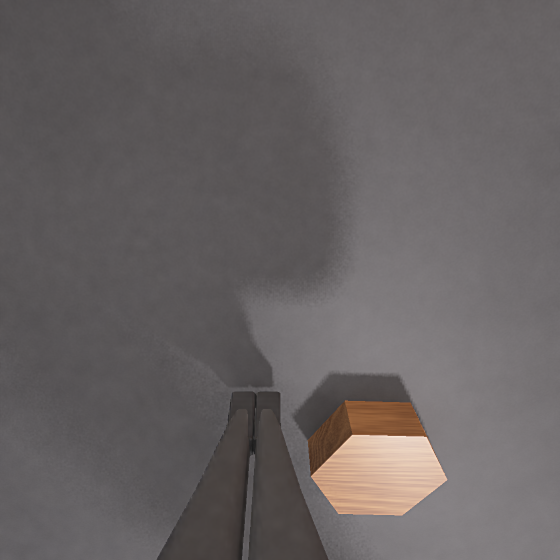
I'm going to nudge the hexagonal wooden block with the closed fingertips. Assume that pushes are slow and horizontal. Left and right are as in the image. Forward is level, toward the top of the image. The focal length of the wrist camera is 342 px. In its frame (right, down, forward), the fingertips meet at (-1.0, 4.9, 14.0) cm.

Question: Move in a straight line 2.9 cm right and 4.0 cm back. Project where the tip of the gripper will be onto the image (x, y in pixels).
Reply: (322, 465)

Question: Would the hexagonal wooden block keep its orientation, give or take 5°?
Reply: No

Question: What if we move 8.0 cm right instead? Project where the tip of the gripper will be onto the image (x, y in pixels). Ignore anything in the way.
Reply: (451, 400)
